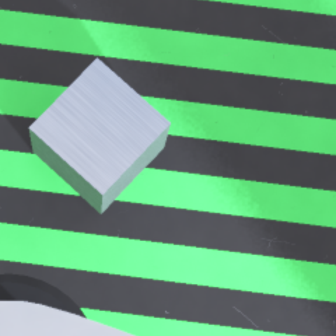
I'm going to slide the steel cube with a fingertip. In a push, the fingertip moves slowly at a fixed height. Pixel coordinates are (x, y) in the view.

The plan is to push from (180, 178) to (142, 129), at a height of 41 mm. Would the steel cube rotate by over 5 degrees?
Yes
